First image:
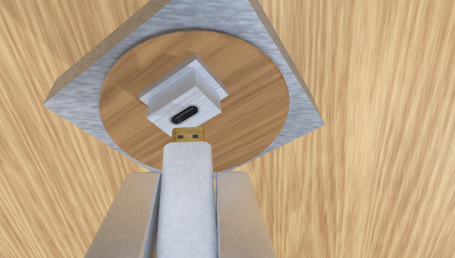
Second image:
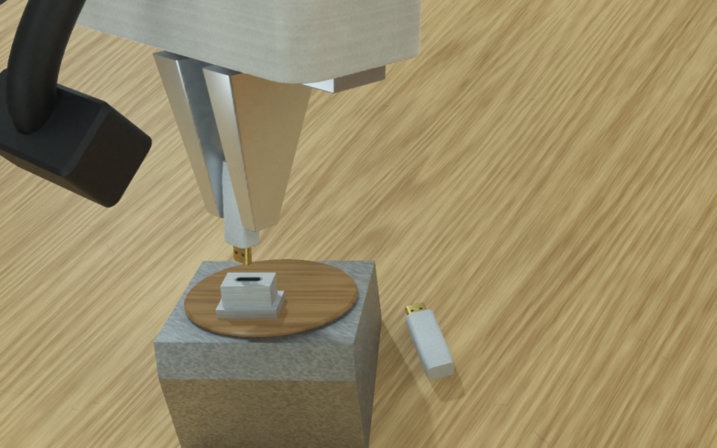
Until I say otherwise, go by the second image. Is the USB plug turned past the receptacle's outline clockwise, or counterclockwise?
clockwise
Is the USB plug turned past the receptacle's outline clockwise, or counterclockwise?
clockwise
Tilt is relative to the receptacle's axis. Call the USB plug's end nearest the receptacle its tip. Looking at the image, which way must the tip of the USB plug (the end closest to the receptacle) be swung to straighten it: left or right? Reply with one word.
right
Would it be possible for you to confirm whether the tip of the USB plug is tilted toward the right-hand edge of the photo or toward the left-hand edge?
It is tilted toward the left-hand edge.
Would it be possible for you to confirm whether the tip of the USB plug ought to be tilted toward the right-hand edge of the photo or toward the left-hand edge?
It ought to be tilted toward the right-hand edge.
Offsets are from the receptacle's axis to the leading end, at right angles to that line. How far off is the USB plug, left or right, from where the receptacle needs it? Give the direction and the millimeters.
1.4 mm left
